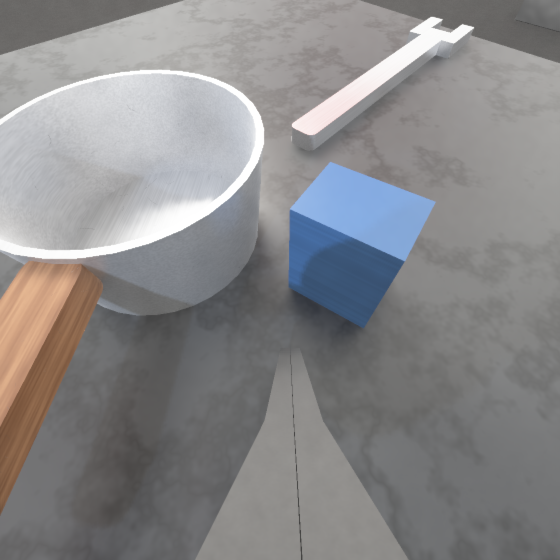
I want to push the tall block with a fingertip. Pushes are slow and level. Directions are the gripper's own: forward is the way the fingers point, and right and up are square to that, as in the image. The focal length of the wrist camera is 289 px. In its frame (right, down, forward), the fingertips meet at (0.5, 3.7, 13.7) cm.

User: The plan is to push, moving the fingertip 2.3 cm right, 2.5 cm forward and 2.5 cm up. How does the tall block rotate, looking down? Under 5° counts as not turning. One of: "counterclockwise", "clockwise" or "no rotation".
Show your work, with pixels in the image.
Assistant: The push goes from (290, 357) to (331, 292).
In the image, it goes mostly up.
The center of mass is at (348, 252). Projected to the push's height, it's at (340, 277).
The push's line passes through the center of mass.
Pushing up, through the center of mass, slides it with almost no turn.
Answer: no rotation

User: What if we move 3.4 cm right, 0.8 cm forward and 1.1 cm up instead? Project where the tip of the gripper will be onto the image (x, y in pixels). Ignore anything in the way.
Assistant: (358, 329)

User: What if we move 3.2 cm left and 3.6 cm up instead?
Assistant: (218, 283)

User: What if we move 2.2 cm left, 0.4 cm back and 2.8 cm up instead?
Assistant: (240, 303)

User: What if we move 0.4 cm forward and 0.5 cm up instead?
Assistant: (289, 344)
